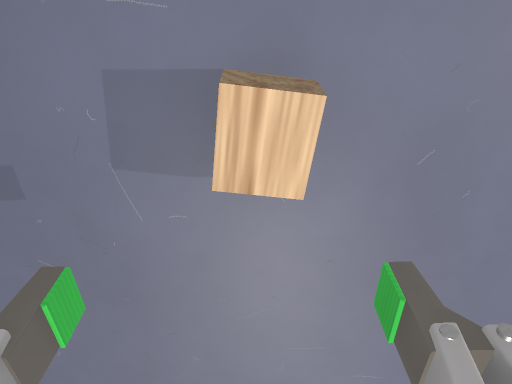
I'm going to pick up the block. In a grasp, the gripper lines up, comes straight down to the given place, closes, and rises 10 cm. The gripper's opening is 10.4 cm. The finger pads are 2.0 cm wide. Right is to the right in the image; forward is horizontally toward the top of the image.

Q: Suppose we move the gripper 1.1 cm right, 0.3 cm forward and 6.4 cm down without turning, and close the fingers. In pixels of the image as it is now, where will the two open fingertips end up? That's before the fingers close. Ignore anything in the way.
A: (154, 187) and (361, 184)

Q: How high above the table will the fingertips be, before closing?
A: 2.1 cm

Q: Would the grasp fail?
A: No.

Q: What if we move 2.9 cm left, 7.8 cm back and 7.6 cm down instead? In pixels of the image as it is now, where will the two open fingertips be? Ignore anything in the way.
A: (115, 286) and (275, 284)

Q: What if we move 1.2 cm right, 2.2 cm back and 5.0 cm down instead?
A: (156, 245) and (362, 242)

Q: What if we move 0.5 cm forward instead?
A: (74, 276) and (380, 272)

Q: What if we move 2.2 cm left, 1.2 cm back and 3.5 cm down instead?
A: (70, 250) and (301, 246)

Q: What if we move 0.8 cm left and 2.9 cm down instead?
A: (90, 235) and (337, 232)

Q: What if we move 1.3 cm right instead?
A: (115, 287) and (413, 283)
